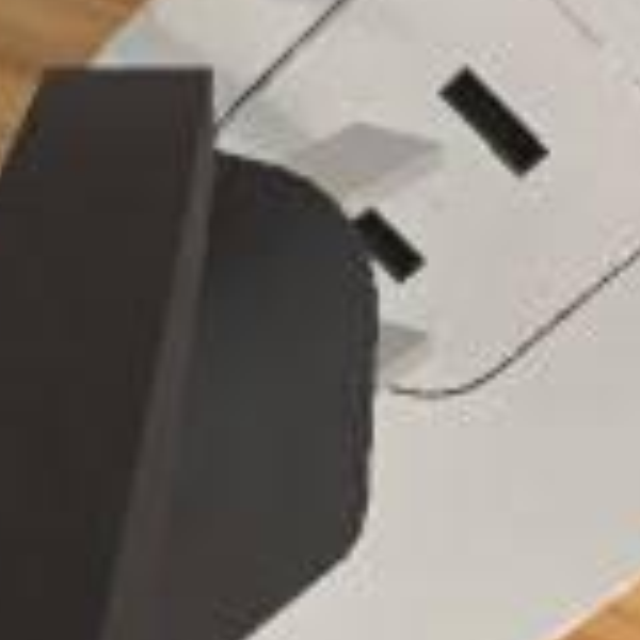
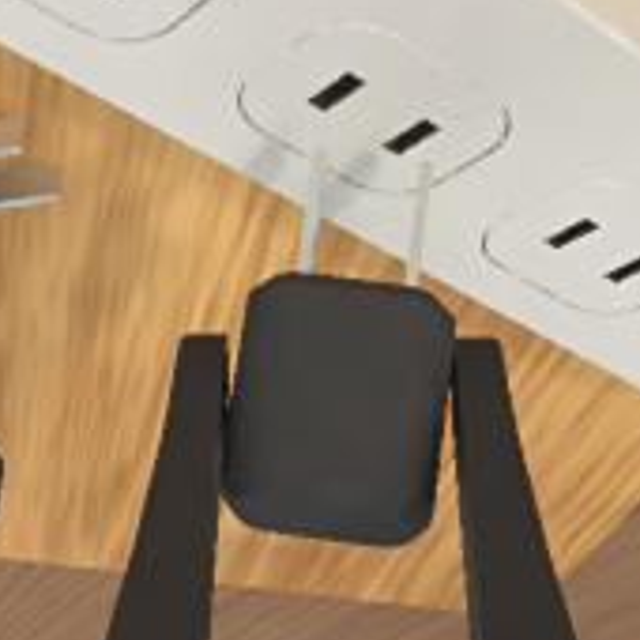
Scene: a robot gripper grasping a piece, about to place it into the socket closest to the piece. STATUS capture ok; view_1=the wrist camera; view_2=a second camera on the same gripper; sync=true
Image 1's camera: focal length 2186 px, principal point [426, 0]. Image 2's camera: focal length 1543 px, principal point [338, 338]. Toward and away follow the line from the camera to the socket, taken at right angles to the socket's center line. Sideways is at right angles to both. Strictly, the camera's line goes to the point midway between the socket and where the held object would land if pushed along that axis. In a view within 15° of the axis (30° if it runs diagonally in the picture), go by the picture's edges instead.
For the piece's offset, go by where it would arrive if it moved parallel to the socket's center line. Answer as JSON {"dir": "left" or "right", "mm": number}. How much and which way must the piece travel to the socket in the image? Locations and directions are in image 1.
{"dir": "left", "mm": 1}
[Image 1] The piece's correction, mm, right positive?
-1 mm
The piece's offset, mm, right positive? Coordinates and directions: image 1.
1 mm
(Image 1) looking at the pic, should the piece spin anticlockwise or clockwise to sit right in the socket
clockwise
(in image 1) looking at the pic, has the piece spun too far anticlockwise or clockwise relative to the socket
anticlockwise
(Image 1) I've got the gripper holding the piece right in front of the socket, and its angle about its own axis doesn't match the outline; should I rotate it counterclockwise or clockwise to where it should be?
Rotate it 41.0° clockwise.
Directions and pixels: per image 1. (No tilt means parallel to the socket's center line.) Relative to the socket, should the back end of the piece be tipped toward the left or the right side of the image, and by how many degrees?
Toward the right side, 11.6 degrees
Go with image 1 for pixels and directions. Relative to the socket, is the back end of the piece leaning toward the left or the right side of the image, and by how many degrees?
Toward the left side, 11.6 degrees
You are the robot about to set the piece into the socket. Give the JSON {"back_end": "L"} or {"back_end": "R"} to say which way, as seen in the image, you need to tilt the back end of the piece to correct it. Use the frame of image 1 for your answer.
{"back_end": "R"}
